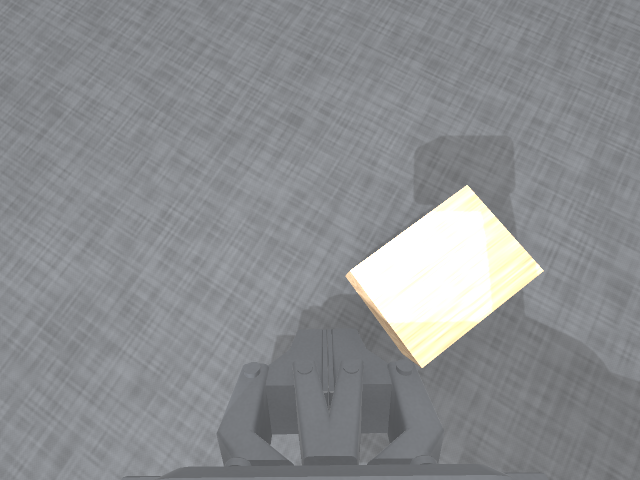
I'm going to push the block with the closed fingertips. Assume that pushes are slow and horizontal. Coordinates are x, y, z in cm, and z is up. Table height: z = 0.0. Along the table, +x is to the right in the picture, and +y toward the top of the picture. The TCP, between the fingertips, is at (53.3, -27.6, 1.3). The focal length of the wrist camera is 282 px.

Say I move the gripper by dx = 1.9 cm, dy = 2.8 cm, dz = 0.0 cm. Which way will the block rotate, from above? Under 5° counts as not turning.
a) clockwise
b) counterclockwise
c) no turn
a
